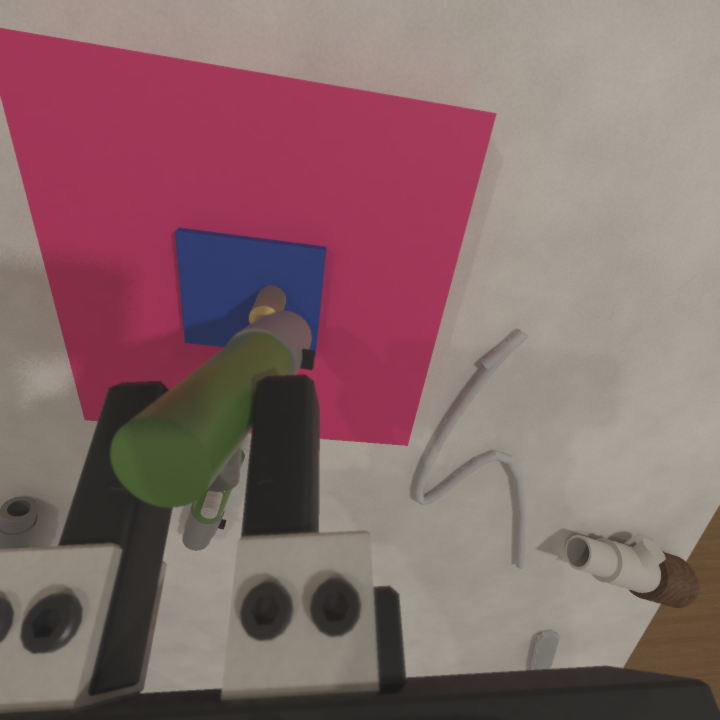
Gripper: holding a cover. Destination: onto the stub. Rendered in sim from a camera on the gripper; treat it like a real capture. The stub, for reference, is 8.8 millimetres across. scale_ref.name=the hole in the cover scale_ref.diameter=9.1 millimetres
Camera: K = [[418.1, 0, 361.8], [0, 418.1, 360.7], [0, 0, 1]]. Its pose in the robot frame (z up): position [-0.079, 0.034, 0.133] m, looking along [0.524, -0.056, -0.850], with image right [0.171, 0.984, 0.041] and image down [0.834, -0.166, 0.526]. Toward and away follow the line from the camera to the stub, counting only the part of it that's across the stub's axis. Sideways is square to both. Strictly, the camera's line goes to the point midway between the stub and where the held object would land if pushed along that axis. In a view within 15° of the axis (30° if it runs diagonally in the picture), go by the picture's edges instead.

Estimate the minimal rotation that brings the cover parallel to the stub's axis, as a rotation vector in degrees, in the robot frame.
[-4, 15, 0]
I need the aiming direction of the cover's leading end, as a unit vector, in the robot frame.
[0.25, 0.07, -0.97]
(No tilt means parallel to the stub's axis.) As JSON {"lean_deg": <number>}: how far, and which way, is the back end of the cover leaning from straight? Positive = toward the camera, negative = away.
{"lean_deg": 11}
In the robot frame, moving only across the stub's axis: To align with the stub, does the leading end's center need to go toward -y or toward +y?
-y
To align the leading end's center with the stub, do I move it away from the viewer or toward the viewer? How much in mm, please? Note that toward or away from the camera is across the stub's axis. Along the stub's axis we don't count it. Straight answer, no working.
0.2 mm toward
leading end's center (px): [286, 336]
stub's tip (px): [263, 322]
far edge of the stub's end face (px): [261, 330]
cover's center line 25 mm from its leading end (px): [258, 364]
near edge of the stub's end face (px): [265, 314]
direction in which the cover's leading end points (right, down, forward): [0.08, -0.31, 0.95]
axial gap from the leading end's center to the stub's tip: 3.2 mm
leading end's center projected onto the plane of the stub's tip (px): [287, 330]
